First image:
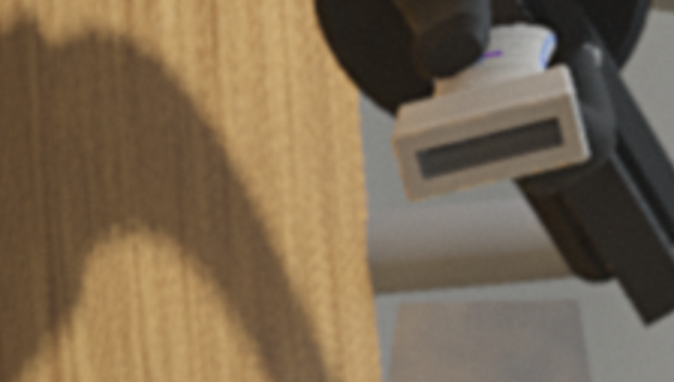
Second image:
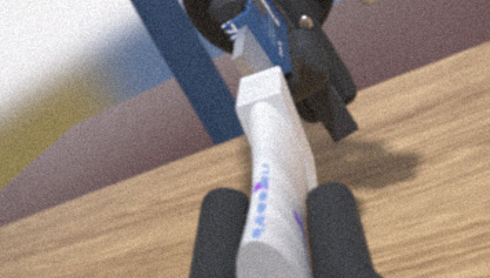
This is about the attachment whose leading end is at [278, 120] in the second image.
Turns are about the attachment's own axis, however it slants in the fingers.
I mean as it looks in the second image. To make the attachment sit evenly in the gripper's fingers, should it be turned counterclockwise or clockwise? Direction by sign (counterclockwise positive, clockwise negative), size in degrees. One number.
-17.3

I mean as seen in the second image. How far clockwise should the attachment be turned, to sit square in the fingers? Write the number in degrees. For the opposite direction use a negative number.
17.3

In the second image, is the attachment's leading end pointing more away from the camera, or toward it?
Away
